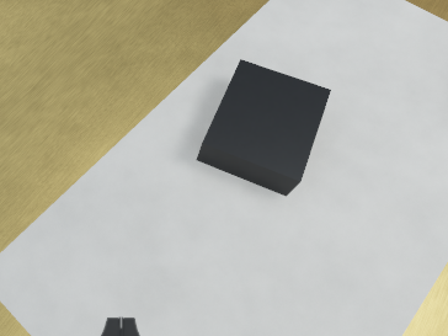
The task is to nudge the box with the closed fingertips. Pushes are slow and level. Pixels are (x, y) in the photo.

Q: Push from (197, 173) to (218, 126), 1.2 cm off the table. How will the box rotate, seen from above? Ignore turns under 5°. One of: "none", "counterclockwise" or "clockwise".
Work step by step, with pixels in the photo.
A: In the photo, it goes mostly up.
The center of mass is at (262, 125).
The push's line passes left of the center of mass.
Pushing up, left of the center of mass, turns it clockwise.
Answer: clockwise
